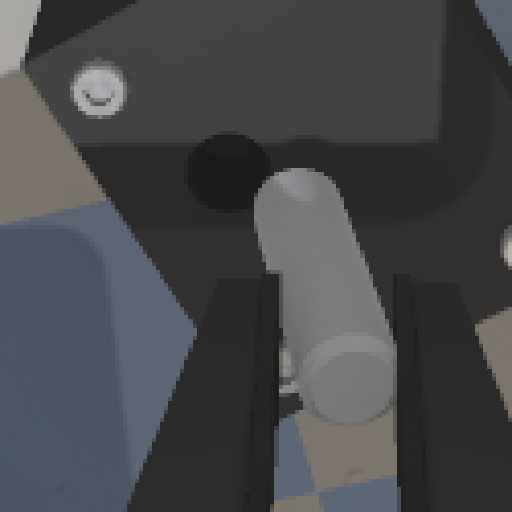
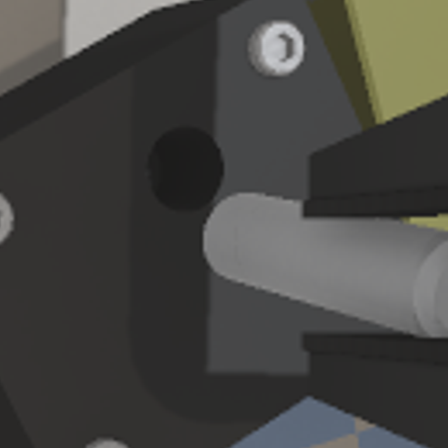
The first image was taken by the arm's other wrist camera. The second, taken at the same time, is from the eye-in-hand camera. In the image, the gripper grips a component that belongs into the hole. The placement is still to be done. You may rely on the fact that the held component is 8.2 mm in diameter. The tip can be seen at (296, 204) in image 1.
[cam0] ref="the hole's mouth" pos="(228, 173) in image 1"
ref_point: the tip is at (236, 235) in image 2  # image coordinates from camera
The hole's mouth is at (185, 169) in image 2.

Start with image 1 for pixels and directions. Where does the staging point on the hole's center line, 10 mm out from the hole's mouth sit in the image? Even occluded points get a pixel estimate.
(228, 220)
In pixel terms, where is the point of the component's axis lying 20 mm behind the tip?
(330, 314)
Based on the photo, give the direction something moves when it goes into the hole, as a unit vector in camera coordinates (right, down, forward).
[0.03, -0.34, 0.94]
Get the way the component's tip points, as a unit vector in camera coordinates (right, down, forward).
[-0.08, -0.34, 0.94]
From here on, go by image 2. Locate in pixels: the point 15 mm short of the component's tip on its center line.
(336, 259)
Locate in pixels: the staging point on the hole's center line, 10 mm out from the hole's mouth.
(243, 167)
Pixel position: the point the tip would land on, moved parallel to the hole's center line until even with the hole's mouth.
(190, 233)
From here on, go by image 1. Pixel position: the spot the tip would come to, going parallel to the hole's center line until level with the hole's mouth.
(293, 165)
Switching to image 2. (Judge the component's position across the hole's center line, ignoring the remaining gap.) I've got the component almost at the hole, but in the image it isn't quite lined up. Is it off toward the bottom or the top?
bottom
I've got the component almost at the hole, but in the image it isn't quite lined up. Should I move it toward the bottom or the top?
top
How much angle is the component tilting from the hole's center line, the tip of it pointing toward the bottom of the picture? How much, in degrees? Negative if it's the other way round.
-6
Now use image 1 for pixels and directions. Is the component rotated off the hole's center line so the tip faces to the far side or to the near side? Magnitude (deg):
0°
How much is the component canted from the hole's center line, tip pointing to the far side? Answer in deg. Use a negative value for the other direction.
0
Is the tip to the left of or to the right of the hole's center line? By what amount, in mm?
6.2 mm right
